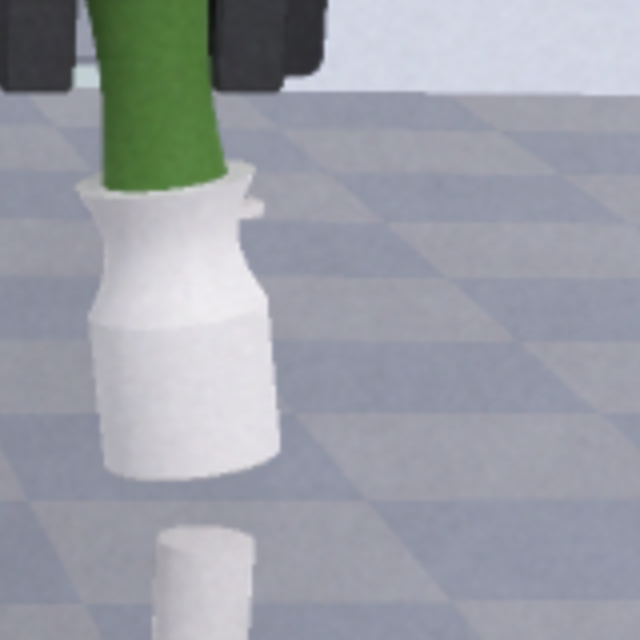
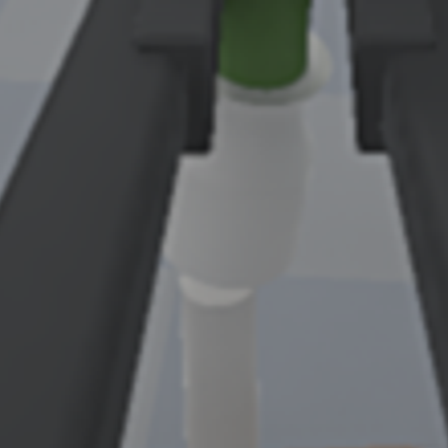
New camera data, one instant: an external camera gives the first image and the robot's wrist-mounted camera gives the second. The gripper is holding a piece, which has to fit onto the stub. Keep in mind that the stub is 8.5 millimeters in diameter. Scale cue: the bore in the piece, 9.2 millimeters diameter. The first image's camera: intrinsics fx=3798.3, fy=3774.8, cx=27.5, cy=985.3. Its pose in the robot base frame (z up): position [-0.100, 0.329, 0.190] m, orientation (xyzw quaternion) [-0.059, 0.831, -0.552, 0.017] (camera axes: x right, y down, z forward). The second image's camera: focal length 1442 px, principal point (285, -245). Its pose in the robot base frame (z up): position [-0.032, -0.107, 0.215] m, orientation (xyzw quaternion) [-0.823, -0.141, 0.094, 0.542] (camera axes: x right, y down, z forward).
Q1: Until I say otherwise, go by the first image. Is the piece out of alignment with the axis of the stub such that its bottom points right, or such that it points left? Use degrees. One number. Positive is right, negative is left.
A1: 9
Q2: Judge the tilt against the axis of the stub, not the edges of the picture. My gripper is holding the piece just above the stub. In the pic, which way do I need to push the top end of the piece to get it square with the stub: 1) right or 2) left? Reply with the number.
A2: 1
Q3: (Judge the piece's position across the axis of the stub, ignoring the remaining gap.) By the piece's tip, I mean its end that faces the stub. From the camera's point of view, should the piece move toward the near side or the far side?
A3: Toward the near side.
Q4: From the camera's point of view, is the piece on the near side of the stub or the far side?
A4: The far side.
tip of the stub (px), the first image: (205, 539)
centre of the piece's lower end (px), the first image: (192, 458)
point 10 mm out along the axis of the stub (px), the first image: (212, 428)
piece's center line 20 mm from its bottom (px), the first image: (170, 230)
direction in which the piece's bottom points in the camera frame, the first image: [0.11, 0.92, 0.38]
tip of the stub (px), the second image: (218, 277)
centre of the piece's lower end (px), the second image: (227, 237)
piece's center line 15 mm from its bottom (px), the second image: (245, 129)
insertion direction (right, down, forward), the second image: [0.00, 0.92, 0.39]
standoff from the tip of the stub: 7.0 mm
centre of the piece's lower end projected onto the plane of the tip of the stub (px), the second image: (228, 287)
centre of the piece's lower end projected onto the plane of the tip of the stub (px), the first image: (188, 535)
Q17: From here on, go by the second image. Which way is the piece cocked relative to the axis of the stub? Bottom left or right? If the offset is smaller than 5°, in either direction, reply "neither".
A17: left
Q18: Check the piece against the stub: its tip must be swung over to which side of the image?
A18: Right
